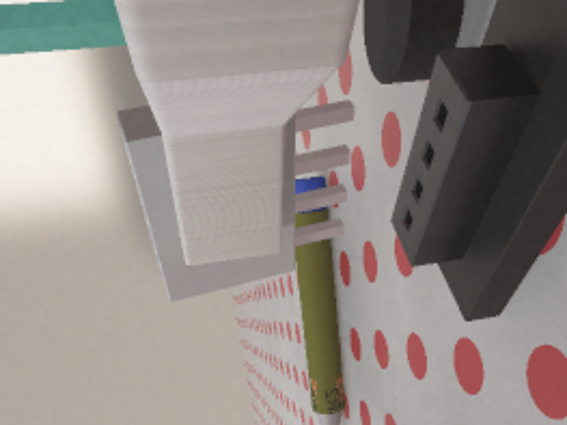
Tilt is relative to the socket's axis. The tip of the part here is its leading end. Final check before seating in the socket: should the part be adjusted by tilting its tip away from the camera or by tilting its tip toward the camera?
It should be adjusted by tilting its tip 4° toward the camera.
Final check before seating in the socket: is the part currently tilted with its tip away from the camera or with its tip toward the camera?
It is tilted with its tip 4° away from the camera.
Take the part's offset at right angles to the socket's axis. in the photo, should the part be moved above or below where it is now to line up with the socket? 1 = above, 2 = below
2
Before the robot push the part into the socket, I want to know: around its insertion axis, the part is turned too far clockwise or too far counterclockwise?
Too far counterclockwise
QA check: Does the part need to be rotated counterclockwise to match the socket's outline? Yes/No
No
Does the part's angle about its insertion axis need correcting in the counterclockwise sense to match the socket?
No.
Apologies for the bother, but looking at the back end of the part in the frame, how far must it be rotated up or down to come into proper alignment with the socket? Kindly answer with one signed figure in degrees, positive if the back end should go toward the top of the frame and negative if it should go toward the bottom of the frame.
+5°
